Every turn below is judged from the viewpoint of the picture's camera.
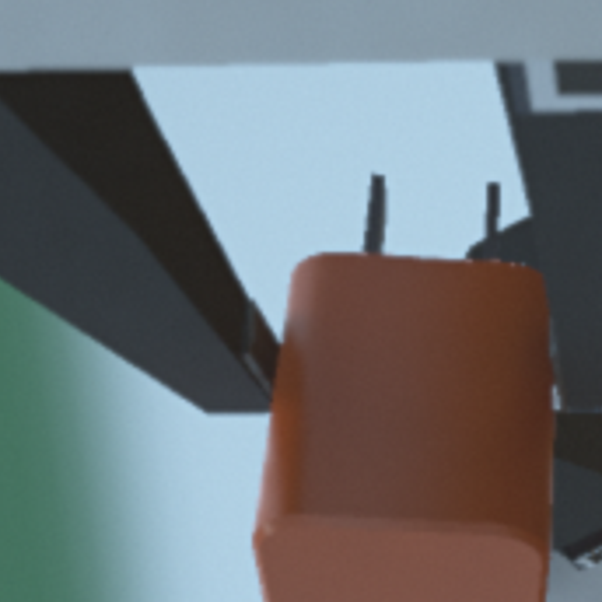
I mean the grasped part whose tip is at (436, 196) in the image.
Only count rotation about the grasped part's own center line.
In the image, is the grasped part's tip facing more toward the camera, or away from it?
away

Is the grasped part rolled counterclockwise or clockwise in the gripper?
clockwise
